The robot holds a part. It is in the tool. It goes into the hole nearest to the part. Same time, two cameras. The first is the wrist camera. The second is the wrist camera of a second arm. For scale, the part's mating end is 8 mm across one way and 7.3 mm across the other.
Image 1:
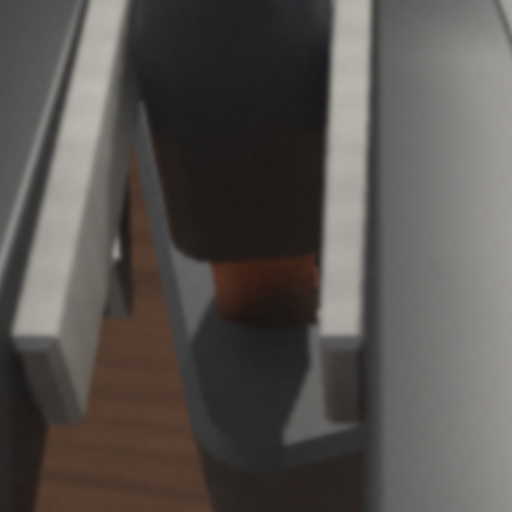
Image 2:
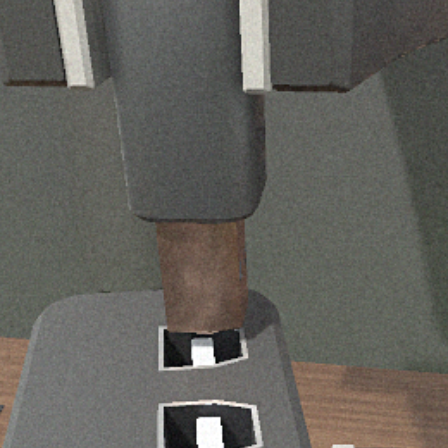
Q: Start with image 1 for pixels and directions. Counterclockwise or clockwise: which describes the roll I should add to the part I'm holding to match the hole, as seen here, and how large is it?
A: Counterclockwise, 11°.
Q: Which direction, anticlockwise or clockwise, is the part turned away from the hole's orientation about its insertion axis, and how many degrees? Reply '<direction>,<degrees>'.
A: clockwise,11
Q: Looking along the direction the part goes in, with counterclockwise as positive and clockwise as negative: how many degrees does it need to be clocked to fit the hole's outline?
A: 11°
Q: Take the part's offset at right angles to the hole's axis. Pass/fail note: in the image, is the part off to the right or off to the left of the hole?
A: Off to the left
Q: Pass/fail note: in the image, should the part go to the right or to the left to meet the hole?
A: To the right
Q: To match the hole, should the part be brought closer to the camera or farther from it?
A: Farther
